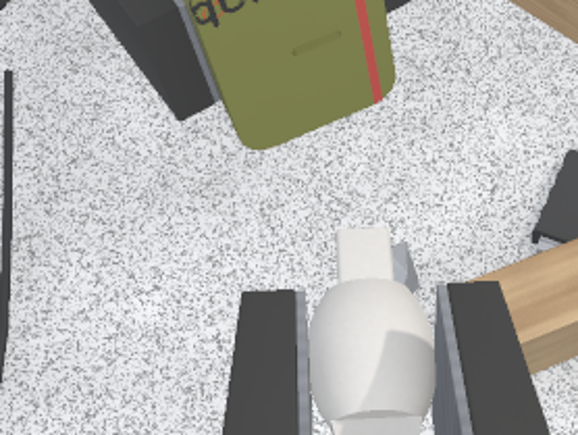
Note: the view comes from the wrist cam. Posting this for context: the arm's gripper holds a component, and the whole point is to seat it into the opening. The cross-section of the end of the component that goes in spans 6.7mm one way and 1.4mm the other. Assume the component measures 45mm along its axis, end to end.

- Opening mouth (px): (317, 43)
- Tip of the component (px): (362, 231)
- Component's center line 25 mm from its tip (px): (375, 411)
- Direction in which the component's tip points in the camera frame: [-0.07, -0.84, 0.53]
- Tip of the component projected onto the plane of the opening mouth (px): (275, 62)
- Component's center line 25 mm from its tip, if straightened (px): (449, 400)

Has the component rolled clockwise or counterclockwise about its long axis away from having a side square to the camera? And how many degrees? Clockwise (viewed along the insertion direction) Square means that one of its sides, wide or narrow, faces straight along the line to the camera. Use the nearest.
Clockwise, 3°

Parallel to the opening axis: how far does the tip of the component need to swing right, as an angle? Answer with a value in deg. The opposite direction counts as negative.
-18

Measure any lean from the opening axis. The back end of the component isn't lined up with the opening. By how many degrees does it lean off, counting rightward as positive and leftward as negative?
-18°

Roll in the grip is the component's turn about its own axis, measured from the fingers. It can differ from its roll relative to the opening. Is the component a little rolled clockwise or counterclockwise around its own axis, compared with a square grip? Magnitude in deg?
0°

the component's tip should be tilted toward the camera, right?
yes

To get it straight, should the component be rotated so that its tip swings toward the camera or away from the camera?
Toward the camera

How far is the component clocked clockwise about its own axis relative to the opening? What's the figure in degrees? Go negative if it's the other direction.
9
